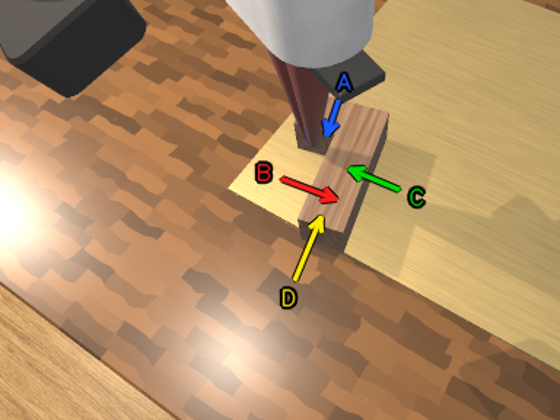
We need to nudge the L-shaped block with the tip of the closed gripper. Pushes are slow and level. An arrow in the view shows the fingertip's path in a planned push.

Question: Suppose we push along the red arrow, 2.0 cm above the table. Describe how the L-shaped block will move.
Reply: It slides, and turns counterclockwise by about 20° (seen from above).
